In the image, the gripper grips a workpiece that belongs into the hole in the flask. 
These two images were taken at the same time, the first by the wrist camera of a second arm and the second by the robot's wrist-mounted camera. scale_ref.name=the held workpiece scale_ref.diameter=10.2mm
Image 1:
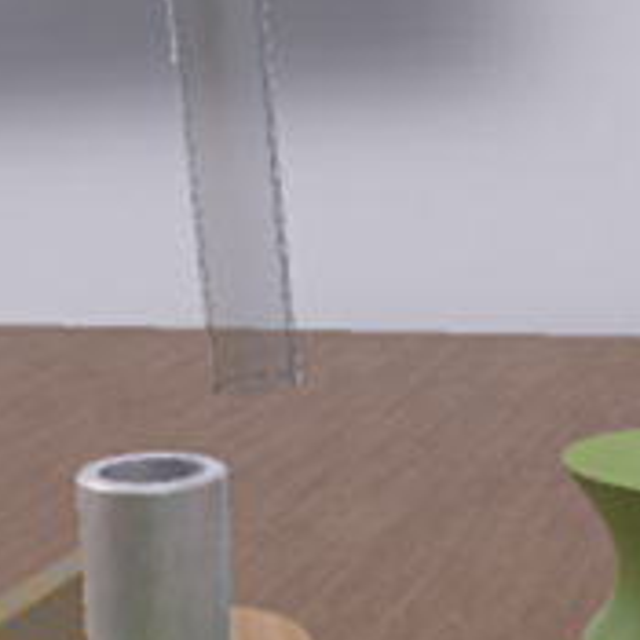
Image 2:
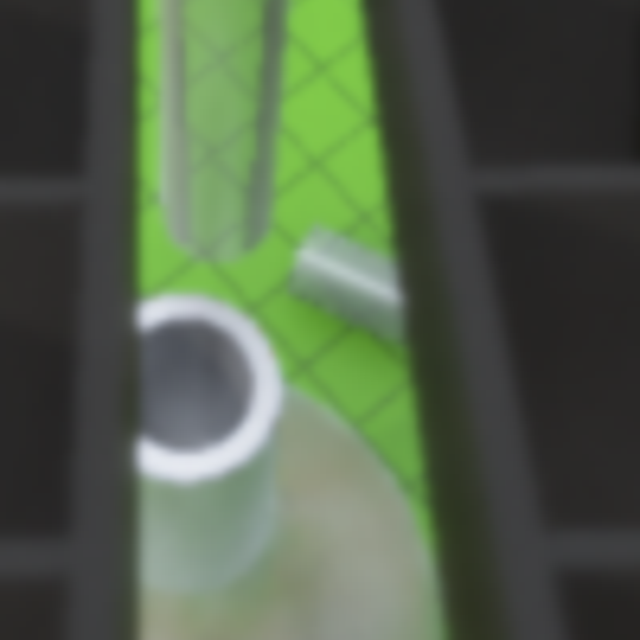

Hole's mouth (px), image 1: (151, 470)
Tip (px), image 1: (255, 384)
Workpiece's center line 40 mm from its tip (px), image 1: (218, 23)
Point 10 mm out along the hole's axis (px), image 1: (147, 385)
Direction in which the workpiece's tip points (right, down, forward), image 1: [0.14, 0.91, 0.38]
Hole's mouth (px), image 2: (185, 384)
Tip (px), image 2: (217, 208)
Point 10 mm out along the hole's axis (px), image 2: (185, 341)
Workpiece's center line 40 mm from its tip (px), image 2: (222, 43)
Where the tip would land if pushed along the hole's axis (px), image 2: (216, 247)
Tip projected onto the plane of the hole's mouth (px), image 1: (257, 456)
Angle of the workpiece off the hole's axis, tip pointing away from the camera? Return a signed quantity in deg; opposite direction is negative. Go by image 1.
3
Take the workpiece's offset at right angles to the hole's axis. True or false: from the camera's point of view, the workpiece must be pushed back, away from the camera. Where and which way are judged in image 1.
False
